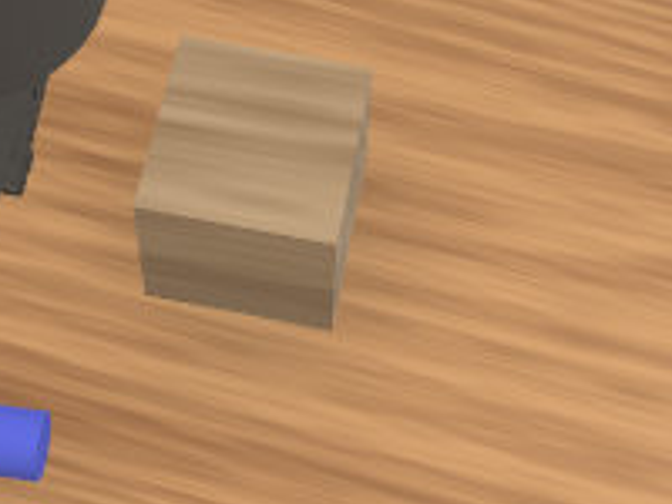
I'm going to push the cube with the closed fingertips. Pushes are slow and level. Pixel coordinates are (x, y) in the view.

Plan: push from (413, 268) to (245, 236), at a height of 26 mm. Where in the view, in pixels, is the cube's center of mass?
(256, 183)

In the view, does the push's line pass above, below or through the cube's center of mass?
Below it

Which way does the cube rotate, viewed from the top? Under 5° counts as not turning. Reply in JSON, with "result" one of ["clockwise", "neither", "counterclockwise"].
{"result": "clockwise"}
